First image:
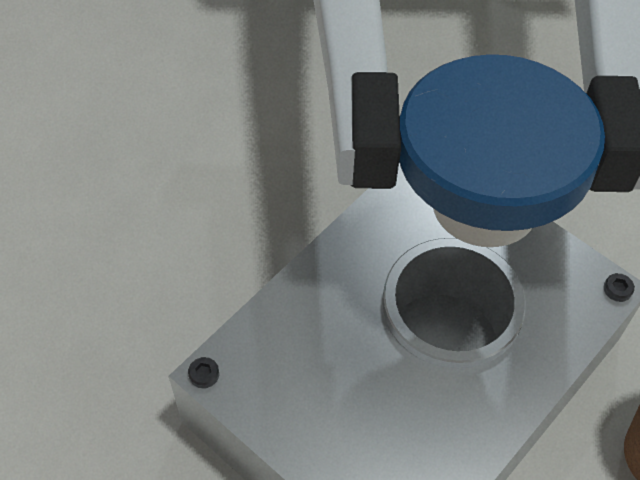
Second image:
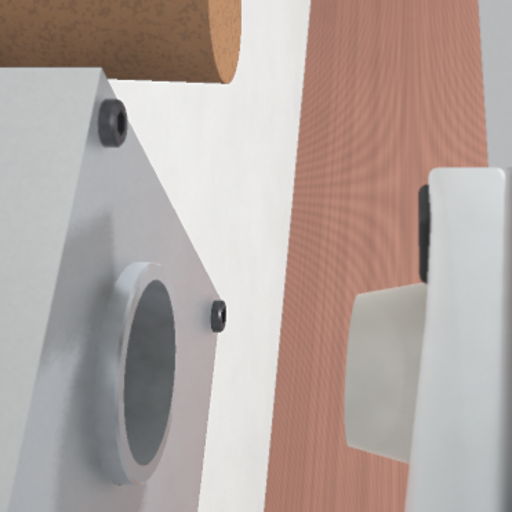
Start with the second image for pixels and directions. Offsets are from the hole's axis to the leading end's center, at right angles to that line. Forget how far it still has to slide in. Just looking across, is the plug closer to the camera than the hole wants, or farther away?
closer

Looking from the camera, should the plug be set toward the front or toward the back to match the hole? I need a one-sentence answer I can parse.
It should be set toward the back.

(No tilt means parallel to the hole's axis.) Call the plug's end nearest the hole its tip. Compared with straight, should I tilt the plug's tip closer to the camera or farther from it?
Closer to the camera.

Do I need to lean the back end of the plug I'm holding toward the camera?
No.

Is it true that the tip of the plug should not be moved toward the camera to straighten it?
No

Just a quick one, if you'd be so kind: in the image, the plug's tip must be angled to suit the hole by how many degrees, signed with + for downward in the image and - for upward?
+3°

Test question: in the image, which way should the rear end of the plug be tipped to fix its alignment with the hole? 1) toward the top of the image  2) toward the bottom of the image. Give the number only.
1
